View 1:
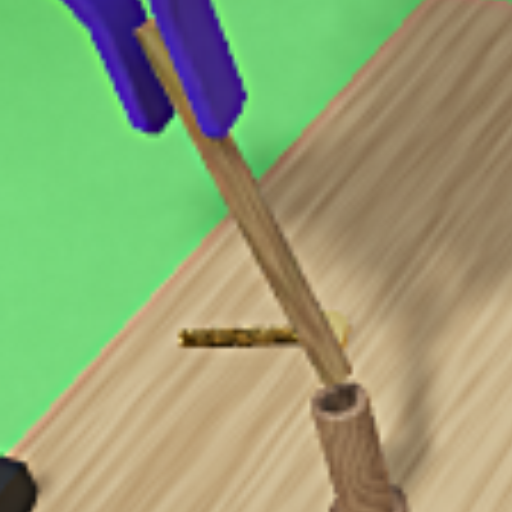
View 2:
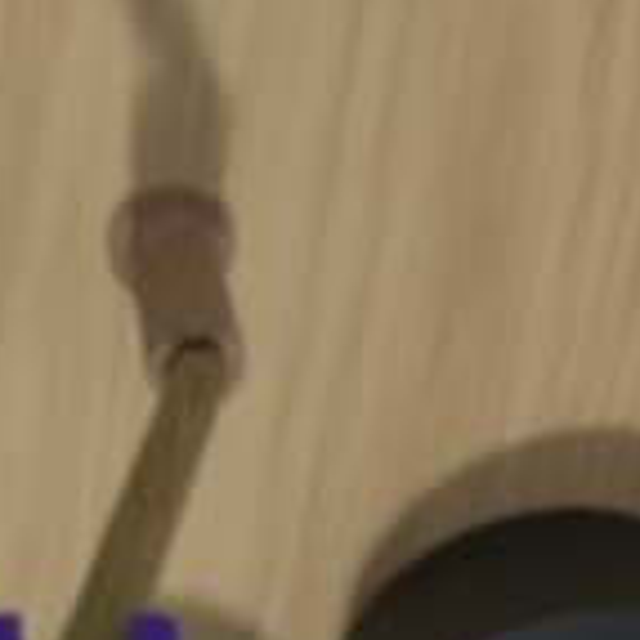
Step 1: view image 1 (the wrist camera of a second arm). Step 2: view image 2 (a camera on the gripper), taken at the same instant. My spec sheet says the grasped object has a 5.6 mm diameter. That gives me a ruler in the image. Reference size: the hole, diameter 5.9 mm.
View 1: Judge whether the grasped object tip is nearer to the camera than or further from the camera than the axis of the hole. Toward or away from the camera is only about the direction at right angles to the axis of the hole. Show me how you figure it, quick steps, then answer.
View 1: tip at [337, 375], hole at [338, 398]
View 2: tip at [200, 375], hole at [197, 369]
Let g be the gap along the axis, d the offset away from view 1's camera, and s the offset to the right in view 1
s ≈ 0.7 mm
In view 1 it looks 3.8 mm out along the axis: 0.76 g + 0.65 d = 3.8
In view 2 it looks 0.6 mm out along the axis: 0.51 g - 0.8 d - 0.31 s = 0.6
Solving: g = 3.8 mm, d = 1.4 mm
Answer: further
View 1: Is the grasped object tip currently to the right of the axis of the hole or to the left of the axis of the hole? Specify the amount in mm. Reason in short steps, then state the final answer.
Tip at [337, 375], hole at [338, 398]
Gap along the axis ≈ 3.9 mm
Pushed straight in, it lands at [341, 392]
Its miss has a component of 4.4 px to the right
Scale that way ≈ 6.08 px/mm
Offset = 4.4 / 6.08 = 0.7 mm
Answer: 0.7 mm right
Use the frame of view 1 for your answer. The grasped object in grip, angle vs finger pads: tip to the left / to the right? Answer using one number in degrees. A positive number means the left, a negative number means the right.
-13
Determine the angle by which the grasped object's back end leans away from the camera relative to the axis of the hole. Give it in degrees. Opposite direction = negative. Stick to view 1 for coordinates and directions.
11
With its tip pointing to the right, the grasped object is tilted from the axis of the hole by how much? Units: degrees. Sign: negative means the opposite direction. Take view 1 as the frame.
11
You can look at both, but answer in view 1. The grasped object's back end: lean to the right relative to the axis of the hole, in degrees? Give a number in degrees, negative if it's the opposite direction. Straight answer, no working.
-11
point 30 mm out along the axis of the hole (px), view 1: [298, 251]
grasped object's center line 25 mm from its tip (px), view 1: [268, 245]
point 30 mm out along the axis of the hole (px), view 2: [232, 548]
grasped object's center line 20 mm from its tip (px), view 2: [161, 478]
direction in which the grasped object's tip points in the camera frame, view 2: [0.22, -0.54, 0.81]
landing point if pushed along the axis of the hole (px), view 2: [196, 355]
